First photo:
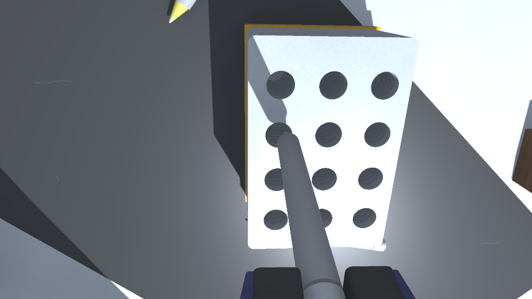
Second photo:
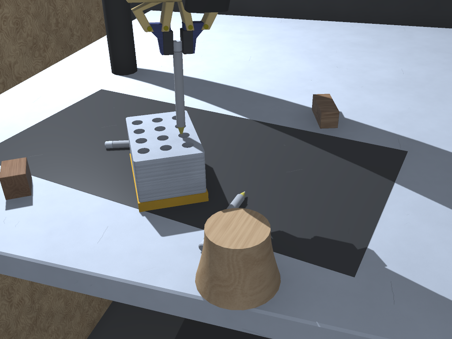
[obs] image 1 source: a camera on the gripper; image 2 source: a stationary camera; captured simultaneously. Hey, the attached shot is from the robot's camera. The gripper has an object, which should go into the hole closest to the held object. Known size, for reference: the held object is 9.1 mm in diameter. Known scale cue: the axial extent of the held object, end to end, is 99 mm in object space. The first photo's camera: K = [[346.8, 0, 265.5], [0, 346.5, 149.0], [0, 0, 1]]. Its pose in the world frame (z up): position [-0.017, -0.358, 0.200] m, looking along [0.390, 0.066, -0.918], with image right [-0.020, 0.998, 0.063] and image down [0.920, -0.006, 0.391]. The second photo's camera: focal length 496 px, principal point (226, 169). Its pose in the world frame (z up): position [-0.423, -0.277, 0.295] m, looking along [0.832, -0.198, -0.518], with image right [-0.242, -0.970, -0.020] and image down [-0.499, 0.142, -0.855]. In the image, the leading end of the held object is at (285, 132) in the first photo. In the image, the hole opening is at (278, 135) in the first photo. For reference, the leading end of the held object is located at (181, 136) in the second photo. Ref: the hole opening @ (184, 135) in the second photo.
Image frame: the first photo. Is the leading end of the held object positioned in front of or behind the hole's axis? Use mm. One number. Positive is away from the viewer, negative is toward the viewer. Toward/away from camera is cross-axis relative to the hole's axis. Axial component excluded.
-1
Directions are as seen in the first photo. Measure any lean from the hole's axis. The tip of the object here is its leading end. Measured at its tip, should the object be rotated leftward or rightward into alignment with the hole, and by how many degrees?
Leftward, 2°
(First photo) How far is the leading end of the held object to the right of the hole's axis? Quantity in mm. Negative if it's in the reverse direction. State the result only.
3
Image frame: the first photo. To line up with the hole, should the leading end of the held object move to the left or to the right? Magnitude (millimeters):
3 mm left
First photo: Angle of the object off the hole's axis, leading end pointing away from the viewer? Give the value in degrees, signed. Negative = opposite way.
-1
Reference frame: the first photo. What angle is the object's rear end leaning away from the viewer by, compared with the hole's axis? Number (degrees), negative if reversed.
1
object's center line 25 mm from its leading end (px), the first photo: (291, 157)
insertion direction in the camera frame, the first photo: [-0.06, -0.39, 0.92]
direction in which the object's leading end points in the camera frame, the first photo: [-0.03, -0.42, 0.91]
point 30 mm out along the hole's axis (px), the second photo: (182, 108)
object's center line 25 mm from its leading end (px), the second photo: (180, 113)
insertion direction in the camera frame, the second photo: [0.02, 0.86, 0.52]
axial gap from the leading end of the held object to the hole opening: 0 mm
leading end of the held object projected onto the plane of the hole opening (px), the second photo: (181, 136)
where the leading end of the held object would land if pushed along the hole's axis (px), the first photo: (285, 132)
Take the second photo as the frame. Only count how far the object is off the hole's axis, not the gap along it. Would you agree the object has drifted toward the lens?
Yes
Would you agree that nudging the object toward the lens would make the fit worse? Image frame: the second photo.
Yes
